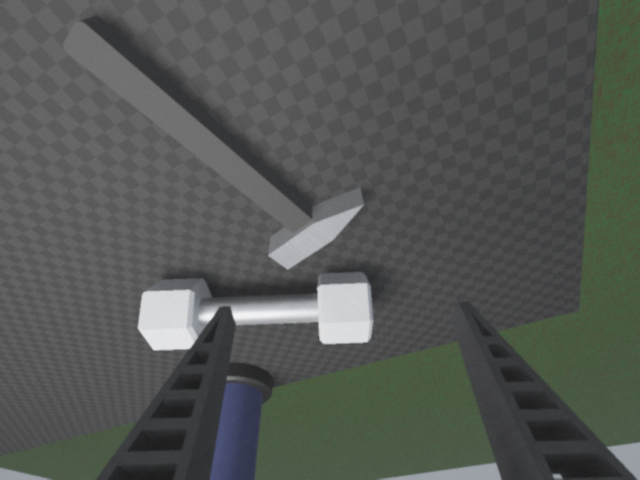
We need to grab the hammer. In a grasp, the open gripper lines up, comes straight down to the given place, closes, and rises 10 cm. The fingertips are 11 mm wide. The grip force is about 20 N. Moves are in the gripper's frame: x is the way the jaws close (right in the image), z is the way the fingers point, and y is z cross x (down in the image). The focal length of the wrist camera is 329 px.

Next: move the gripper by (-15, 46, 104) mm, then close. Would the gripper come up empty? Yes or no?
No

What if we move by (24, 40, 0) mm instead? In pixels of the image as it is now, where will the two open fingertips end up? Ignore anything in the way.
(301, 364) and (483, 360)

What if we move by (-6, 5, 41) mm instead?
(237, 251) and (411, 248)
